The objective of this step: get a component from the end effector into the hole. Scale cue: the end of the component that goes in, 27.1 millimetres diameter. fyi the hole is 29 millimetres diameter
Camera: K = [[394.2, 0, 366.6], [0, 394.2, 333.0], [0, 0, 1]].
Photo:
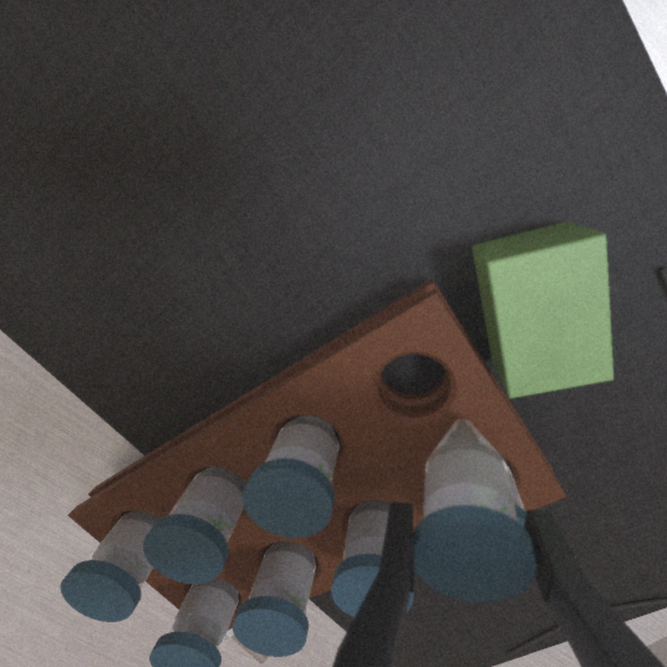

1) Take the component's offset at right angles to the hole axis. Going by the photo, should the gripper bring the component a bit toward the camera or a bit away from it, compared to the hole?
A bit toward the camera, 17.4 mm.
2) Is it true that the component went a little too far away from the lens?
Yes
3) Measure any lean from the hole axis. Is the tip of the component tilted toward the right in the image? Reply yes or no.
yes
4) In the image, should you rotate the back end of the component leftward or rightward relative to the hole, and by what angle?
Rightward, 6°
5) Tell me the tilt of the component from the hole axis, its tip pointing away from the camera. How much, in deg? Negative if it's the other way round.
-3
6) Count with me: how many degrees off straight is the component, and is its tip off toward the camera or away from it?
3 degrees, toward the camera.
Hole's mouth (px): (414, 389)
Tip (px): (462, 425)
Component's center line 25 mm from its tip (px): (465, 473)
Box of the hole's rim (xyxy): [377, 356, 451, 420]
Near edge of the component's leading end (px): (461, 418)
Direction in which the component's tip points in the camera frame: [0.17, -0.44, 0.88]
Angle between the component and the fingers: 6°
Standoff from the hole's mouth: 2.6 mm
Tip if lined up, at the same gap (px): (414, 392)
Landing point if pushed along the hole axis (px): (461, 421)
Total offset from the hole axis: 24.1 mm
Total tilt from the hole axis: 6°
